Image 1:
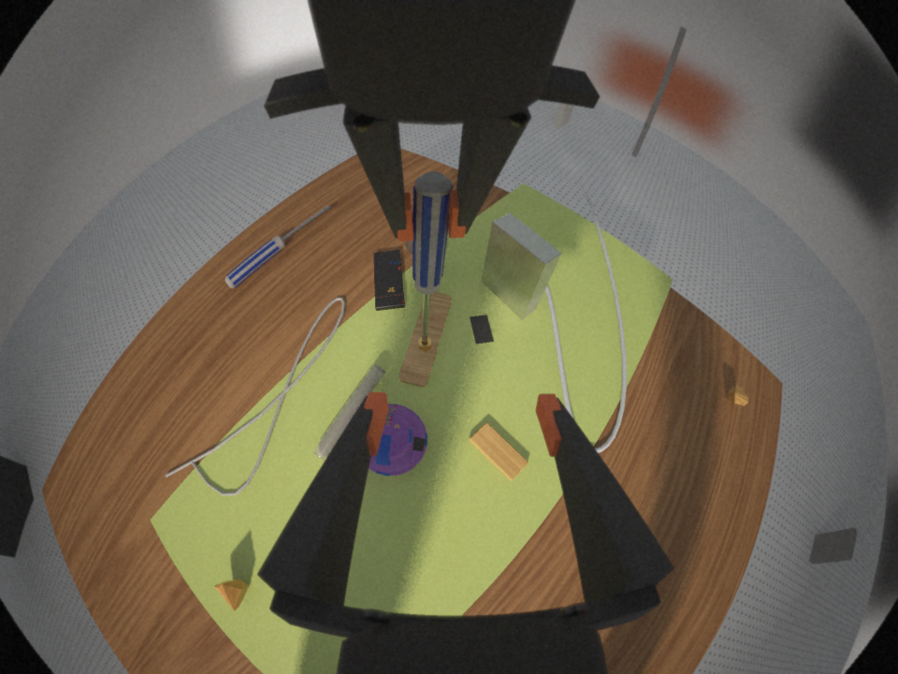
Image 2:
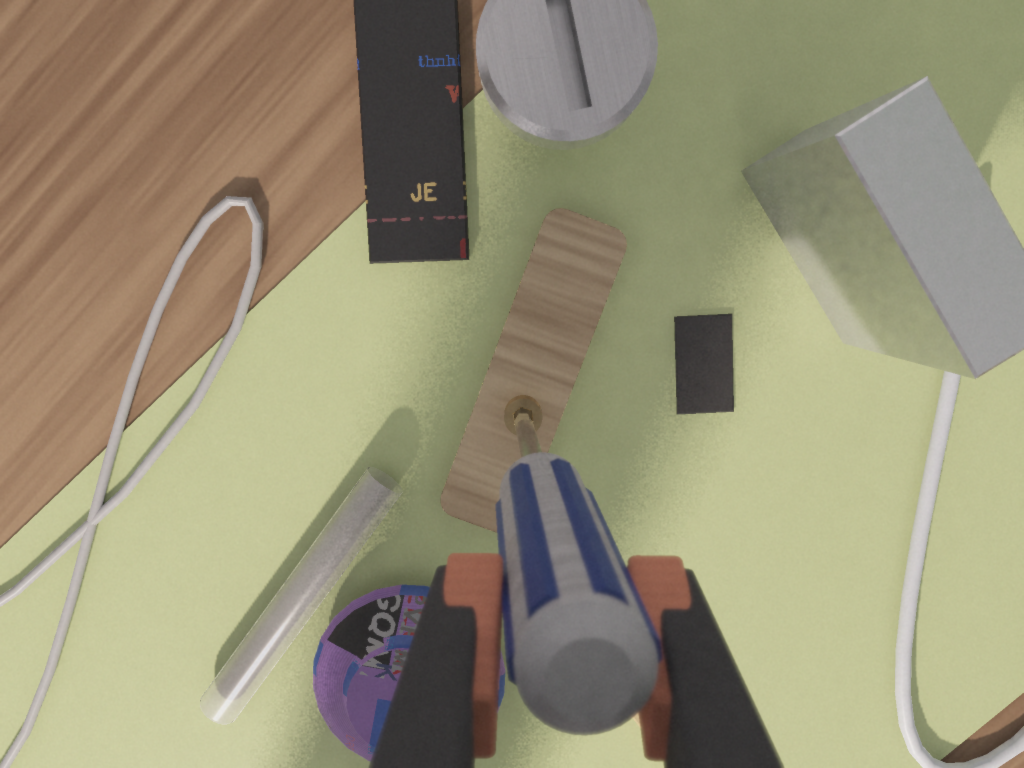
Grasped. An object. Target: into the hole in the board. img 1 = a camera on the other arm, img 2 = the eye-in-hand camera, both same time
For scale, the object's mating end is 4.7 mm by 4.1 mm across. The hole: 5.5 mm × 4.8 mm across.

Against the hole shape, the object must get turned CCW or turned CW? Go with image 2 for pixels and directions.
CW

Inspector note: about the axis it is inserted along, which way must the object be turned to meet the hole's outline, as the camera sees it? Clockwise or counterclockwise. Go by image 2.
clockwise

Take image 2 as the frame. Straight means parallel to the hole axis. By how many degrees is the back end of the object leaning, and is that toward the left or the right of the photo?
3°, toward the right.

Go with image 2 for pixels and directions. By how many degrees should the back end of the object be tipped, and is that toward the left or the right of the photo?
3°, toward the left.
